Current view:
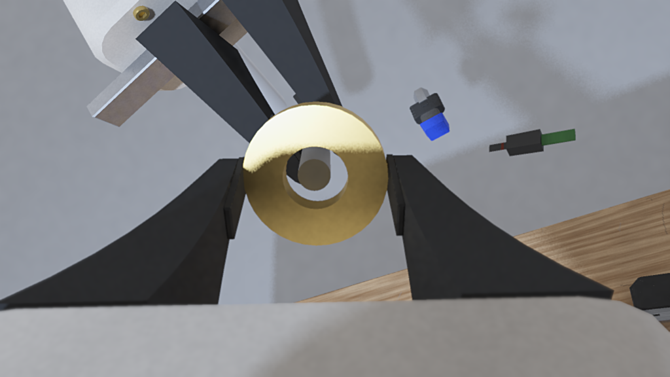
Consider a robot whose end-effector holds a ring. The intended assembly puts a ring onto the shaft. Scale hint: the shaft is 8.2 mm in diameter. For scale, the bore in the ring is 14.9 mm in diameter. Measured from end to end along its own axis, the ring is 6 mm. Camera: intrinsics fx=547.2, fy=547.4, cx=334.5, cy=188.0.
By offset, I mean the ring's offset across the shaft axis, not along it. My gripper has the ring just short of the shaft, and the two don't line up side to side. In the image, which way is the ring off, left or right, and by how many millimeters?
Right, 0.8 mm
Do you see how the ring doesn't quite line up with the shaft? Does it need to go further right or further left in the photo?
It needs to go further left.
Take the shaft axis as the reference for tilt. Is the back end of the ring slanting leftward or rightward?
It slants leftward.
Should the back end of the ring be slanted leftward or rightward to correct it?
It should be slanted rightward.
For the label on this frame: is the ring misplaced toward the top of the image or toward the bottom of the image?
Top
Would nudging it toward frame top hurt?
Yes
